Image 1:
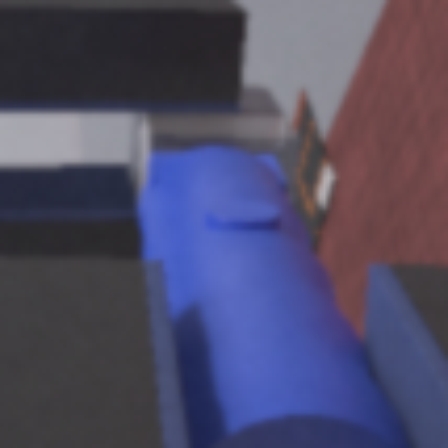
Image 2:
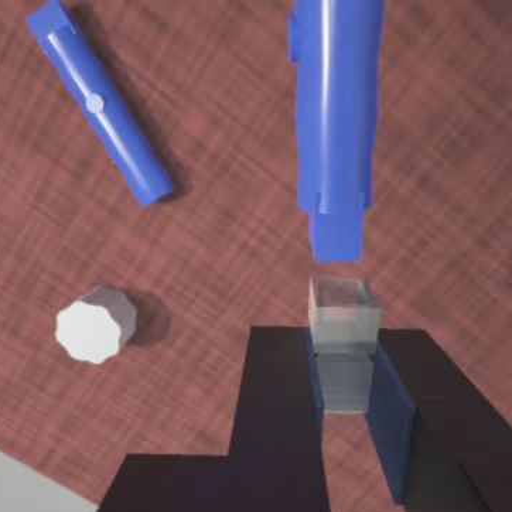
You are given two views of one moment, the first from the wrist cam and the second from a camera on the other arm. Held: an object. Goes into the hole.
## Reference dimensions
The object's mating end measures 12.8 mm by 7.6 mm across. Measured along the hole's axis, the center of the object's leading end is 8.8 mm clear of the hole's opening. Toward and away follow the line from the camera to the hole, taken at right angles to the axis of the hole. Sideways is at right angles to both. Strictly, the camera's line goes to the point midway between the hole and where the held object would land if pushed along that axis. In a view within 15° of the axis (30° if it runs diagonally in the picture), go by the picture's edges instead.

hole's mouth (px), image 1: (221, 186)
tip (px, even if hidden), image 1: (208, 187)
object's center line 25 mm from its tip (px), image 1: (230, 264)
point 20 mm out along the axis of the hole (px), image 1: (248, 253)
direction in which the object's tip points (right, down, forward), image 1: [-0.02, -0.31, 0.95]
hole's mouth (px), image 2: (342, 290)
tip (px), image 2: (332, 249)
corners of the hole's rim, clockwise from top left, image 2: (319, 278), (358, 279), (369, 304), (324, 303)
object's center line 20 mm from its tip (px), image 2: (335, 126)
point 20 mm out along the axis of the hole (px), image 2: (352, 181)
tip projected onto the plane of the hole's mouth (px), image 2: (329, 295)
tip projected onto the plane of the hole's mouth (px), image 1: (198, 161)

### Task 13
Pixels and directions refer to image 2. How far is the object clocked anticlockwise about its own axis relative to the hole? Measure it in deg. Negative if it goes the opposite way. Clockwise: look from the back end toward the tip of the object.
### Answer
2

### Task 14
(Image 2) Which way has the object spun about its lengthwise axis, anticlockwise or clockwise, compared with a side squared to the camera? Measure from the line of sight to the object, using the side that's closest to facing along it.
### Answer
anticlockwise

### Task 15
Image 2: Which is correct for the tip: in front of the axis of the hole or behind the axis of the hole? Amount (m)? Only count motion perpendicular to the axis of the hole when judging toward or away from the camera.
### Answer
0.003 m in front

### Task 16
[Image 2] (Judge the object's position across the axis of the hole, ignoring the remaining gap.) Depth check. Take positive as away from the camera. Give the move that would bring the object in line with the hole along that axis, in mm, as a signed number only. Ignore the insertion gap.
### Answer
+3

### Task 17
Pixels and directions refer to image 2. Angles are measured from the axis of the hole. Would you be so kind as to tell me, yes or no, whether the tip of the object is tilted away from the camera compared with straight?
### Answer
Yes

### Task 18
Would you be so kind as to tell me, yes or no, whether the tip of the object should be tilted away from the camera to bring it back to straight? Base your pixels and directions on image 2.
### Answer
No

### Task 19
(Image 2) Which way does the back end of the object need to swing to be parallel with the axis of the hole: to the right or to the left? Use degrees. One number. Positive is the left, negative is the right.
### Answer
-3

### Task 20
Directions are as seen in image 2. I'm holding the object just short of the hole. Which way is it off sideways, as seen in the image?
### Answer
Left.

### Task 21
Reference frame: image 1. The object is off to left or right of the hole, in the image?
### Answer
Left
